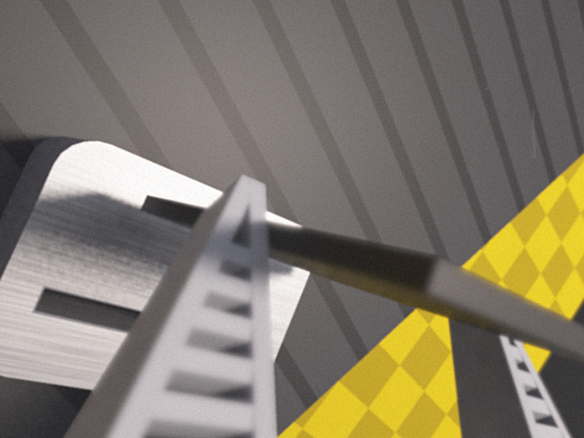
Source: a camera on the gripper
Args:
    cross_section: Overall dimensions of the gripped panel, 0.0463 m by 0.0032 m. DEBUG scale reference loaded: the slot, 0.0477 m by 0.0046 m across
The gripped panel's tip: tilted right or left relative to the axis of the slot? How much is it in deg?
1.4° left
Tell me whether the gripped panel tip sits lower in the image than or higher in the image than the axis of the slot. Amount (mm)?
19 mm higher
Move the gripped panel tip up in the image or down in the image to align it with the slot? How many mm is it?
19 mm down
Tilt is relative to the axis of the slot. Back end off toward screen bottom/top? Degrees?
Toward screen top, 2.3°
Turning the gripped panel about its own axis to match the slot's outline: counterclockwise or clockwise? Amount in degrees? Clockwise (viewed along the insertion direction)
0.0°
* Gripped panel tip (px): (251, 243)
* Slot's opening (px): (161, 328)
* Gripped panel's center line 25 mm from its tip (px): (315, 261)
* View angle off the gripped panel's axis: 26.9°
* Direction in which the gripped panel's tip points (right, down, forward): [-0.65, -0.11, 0.75]
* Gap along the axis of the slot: 12 mm
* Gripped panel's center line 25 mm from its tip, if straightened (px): (312, 267)
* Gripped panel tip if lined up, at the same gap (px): (180, 346)
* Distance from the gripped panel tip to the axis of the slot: 25 mm
